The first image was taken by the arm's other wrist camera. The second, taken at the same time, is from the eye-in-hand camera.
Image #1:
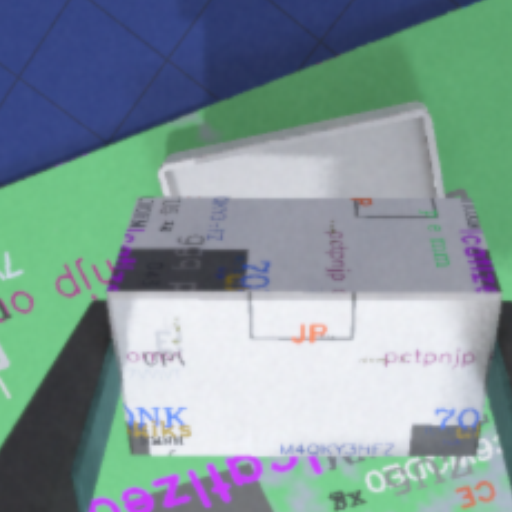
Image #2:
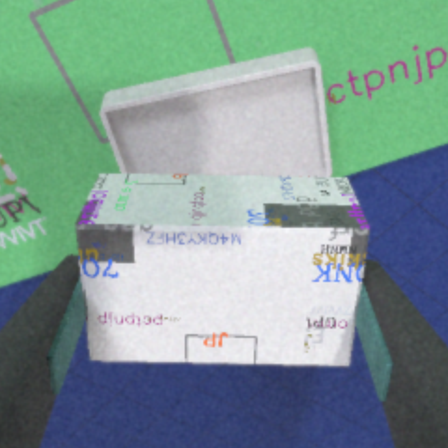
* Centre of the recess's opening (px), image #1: [308, 217]
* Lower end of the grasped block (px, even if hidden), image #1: [303, 275]
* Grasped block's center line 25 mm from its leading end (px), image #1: [303, 364]
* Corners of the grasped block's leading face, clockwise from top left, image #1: [143, 199], [465, 200], [448, 343], [159, 342]
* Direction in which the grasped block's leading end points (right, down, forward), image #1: [0.01, -0.55, 0.83]
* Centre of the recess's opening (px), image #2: [220, 145]
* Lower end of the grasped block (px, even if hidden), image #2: [221, 238]
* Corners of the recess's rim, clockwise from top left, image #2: [104, 112], [314, 66], [327, 176], [140, 211]
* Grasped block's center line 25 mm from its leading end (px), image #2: [220, 290]
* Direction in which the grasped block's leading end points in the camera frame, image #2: [0.02, -0.52, 0.85]
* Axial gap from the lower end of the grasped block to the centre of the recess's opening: 40.5 mm
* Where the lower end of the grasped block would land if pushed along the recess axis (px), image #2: [218, 152]
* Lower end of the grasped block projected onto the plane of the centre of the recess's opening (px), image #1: [310, 207]

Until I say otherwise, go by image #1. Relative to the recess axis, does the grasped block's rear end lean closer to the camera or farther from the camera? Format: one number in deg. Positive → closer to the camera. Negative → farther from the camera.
-12

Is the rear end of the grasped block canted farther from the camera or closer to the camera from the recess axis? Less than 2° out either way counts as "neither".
Farther

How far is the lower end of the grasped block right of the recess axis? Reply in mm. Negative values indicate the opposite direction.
0.2

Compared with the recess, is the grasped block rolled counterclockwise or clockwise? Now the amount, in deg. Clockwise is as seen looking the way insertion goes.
Clockwise, 13°

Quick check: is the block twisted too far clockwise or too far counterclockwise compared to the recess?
clockwise

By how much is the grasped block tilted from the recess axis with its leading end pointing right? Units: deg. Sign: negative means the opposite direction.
-3

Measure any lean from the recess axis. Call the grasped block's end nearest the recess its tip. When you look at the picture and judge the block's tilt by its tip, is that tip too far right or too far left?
The tip is too far left.

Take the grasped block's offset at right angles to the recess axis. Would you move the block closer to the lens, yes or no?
No

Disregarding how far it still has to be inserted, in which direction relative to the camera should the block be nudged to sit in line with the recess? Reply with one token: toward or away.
away

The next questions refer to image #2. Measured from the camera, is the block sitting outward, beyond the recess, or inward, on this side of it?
Outward

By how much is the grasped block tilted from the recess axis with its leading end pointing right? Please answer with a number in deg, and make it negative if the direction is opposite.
1
